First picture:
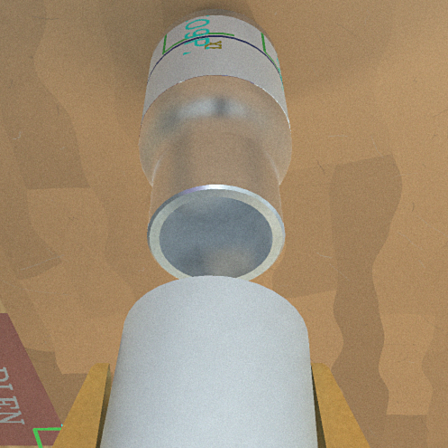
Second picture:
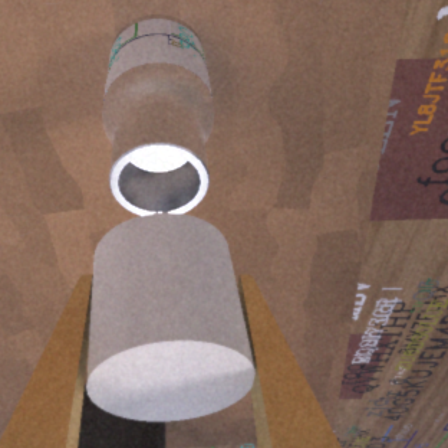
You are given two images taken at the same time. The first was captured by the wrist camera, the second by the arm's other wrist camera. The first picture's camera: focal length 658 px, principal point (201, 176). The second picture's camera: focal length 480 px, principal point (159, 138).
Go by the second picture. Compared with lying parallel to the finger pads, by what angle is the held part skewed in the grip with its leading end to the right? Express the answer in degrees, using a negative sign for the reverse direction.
-3

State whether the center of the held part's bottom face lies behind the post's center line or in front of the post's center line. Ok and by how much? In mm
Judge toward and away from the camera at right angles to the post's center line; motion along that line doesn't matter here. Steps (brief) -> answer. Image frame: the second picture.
The second picture: leading end at (161, 258), post at (159, 183)
The first picture: leading end at (215, 339), post at (215, 240)
Let g be the gap along the axis, d the offset away from the second picture's camera, and s the offset to the right in the second picture
s ≈ 0.2 mm
In the second picture it looks 16.3 mm out along the axis: 0.68 g + 0.73 d = 16.3
In the first picture it looks 15.8 mm out along the axis: 0.68 g - 0.73 d - 0.01 s = 15.8
Solving: g = 23.6 mm, d = 0.3 mm
Final answer: Behind, 0.3 mm

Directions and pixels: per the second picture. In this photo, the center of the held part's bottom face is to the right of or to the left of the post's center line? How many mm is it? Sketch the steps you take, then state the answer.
Leading end at (161, 258), post at (159, 183)
Gap along the axis ≈ 23.4 mm
Pushed straight on, it lands at (160, 184)
Its miss has a component of 1.0 px to the right
Scale that way ≈ 3.86 px/mm
Offset = 1.0 / 3.86 = 0.3 mm
Final answer: Right, 0.3 mm

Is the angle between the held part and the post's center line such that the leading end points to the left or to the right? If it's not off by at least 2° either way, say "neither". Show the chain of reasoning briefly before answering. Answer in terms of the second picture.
Leading end at (161, 258)
20 mm back along its center line: (168, 344)
If it were straight, that would be at (163, 344)
The difference has a component of 5.1 px to the right
At about 5.32 px/mm, that's 5.1 / 5.32 = 1.0 mm
Its rear end leans asin(1.0 / 20) = 3° that way, so its leading end points to the left
Final answer: Left

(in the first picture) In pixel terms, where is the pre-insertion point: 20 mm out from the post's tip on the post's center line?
(216, 324)

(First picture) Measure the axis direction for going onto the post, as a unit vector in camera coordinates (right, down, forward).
[0.01, -0.61, 0.79]

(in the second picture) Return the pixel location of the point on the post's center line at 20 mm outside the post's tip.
(160, 244)

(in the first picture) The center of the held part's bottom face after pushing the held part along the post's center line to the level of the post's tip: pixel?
(214, 239)

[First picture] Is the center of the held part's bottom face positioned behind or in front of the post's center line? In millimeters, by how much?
In front, 0.4 mm
